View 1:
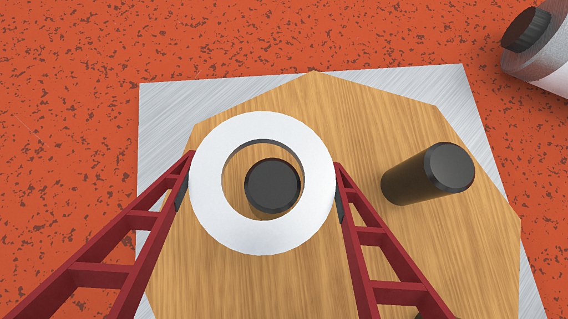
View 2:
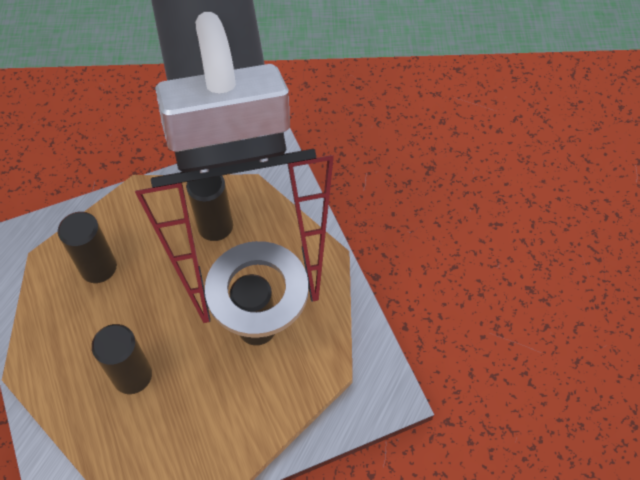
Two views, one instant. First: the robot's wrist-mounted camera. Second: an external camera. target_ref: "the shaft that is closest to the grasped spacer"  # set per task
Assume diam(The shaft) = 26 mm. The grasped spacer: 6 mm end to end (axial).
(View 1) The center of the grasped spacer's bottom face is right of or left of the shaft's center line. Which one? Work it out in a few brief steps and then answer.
Leading end at (263, 180), shaft at (272, 184)
Gap along the axis ≈ 1.2 mm
Pushed straight on, it lands at (263, 181)
Its miss has a component of 9.5 px left
Scale that way ≈ 2.23 px/mm
Offset = 9.5 / 2.23 = 4.3 mm
Final answer: left
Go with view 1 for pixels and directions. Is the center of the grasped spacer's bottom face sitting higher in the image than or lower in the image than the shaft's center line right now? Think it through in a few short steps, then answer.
Leading end at (263, 180), shaft at (272, 184)
Gap along the axis ≈ 1.2 mm
Pushed straight on, it lands at (263, 181)
Its miss has a component of 2.5 px up in the image
Scale that way ≈ 2.19 px/mm
Offset = 2.5 / 2.19 = 1.1 mm
Final answer: higher
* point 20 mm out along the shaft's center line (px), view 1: (274, 174)
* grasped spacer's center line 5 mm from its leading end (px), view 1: (263, 178)
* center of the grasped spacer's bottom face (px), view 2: (257, 290)
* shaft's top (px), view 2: (250, 291)
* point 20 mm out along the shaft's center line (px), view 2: (247, 276)
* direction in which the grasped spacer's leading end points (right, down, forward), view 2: [0.01, 0.50, 0.86]
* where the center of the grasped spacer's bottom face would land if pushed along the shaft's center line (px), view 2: (257, 291)
